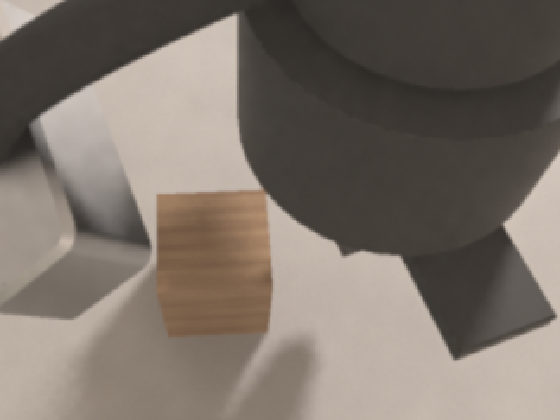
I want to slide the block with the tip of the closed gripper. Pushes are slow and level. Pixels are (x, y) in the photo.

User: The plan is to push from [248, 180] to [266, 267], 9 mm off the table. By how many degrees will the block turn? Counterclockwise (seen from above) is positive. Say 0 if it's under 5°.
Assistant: -47

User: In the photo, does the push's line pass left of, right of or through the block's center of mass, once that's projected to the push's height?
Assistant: Right of it

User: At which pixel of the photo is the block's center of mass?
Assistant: [214, 266]

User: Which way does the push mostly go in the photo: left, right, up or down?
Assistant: down
